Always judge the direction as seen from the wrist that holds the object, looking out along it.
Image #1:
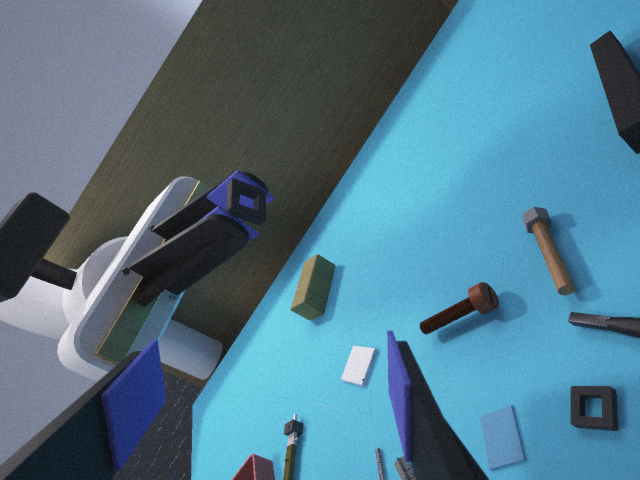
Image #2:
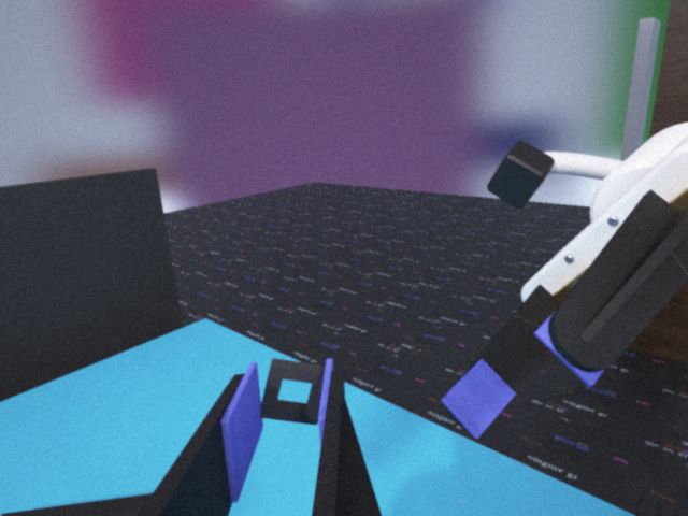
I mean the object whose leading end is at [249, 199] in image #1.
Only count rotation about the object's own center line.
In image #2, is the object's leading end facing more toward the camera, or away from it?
Away
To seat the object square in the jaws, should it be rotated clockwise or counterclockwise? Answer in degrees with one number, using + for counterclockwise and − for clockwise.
18
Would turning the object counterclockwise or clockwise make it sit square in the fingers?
Counterclockwise
